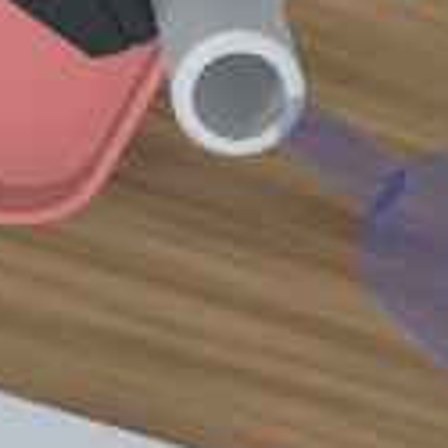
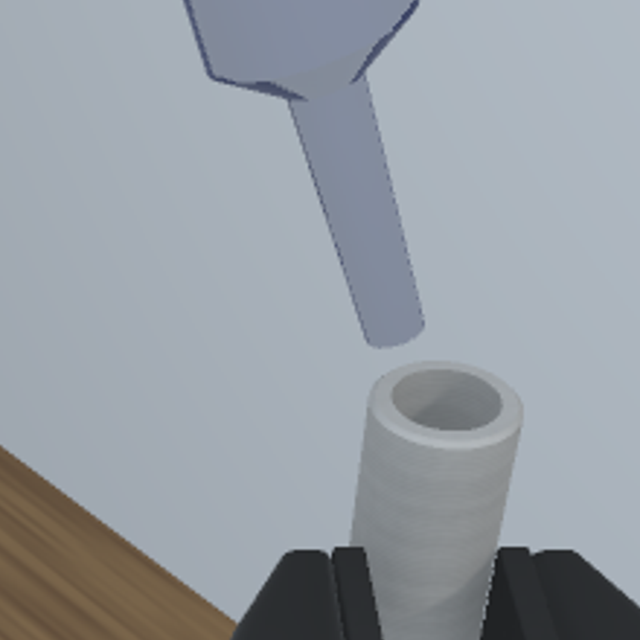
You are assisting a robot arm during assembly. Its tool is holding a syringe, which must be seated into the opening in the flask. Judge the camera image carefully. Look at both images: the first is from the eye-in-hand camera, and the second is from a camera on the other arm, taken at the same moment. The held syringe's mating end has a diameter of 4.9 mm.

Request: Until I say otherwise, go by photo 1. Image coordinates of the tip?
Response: (298, 119)
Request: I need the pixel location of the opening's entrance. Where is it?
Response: (239, 96)
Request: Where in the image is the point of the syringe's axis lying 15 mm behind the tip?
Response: (400, 203)
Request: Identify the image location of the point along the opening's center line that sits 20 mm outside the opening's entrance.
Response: (271, 226)
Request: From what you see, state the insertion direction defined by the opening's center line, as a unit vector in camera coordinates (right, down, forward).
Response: [-0.20, -0.64, 0.74]
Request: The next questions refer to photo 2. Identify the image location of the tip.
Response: (395, 332)
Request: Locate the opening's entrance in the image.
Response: (446, 399)
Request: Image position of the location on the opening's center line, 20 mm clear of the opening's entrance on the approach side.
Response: (494, 112)
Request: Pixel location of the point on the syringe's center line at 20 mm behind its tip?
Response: (311, 37)
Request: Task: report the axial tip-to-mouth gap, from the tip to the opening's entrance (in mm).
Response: 4 mm
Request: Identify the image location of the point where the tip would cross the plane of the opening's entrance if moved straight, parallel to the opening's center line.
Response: (388, 384)
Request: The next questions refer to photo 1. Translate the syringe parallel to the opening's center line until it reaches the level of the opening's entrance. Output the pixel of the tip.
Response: (291, 95)
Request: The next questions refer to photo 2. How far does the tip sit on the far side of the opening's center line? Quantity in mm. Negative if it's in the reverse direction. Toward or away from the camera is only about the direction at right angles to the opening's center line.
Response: 1
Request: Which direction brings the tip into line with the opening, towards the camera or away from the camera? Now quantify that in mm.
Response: towards, 1 mm
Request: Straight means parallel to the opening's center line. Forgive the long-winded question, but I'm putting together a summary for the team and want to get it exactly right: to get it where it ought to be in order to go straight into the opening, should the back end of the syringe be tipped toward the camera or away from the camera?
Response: Toward
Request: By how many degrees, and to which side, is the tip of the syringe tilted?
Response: 21.4° to the right
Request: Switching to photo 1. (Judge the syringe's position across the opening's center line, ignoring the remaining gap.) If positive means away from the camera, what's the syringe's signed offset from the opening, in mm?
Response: +1 mm
